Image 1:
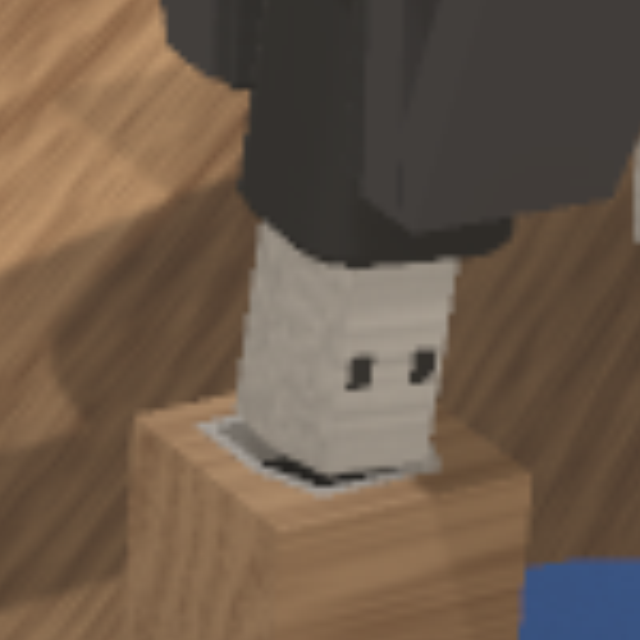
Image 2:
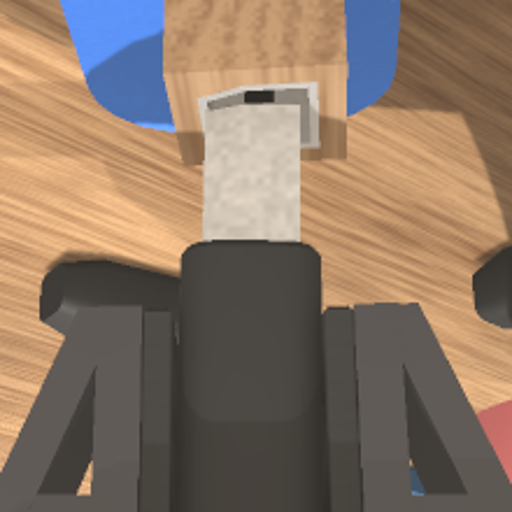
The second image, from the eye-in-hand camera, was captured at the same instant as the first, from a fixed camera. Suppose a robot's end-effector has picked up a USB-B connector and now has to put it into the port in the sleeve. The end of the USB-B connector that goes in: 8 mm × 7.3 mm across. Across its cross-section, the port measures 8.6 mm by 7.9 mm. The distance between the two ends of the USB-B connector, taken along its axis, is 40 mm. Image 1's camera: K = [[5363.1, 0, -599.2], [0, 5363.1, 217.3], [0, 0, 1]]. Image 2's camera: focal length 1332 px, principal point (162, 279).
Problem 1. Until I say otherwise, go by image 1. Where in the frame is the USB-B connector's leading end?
(338, 440)
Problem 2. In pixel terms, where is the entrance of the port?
(330, 444)
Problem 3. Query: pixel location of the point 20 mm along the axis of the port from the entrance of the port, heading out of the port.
(354, 75)
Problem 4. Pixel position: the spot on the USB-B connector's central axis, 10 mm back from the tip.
(366, 258)
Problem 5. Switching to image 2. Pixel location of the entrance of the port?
(259, 118)
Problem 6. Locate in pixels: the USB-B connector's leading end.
(252, 124)
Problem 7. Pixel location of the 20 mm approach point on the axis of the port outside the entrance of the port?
(263, 353)
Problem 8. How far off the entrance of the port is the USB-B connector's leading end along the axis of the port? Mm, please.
0 mm
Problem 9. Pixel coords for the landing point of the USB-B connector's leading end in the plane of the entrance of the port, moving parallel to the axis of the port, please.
(252, 119)
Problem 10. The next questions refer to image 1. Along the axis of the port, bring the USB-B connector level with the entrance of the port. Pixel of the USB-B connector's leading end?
(338, 448)
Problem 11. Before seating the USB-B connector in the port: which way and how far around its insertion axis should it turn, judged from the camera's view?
counterclockwise 3°
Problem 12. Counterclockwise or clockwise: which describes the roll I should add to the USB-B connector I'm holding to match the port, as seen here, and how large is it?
Counterclockwise, 3°.
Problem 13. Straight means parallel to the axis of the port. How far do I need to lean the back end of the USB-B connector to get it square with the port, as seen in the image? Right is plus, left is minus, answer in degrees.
-4°
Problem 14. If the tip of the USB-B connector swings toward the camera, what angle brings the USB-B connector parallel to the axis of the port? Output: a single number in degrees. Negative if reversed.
-1
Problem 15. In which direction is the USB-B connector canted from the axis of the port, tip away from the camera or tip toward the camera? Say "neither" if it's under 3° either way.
neither
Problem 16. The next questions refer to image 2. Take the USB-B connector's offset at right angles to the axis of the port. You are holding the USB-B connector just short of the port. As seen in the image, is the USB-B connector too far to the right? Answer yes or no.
No
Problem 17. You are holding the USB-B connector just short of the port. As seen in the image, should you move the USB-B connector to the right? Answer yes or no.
Yes
